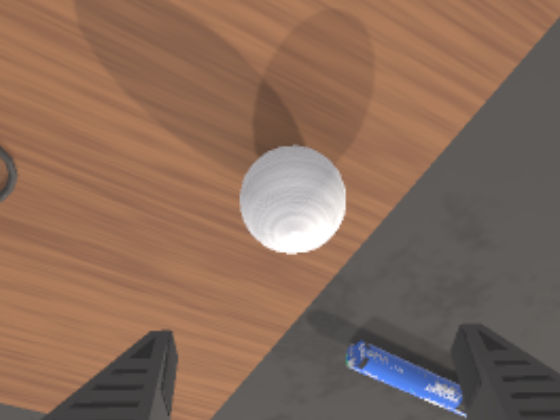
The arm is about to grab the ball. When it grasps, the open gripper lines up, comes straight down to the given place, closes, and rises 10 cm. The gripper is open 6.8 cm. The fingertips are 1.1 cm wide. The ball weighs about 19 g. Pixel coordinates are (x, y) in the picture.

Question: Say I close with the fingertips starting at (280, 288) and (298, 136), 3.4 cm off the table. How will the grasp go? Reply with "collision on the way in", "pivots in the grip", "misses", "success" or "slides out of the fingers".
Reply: slides out of the fingers
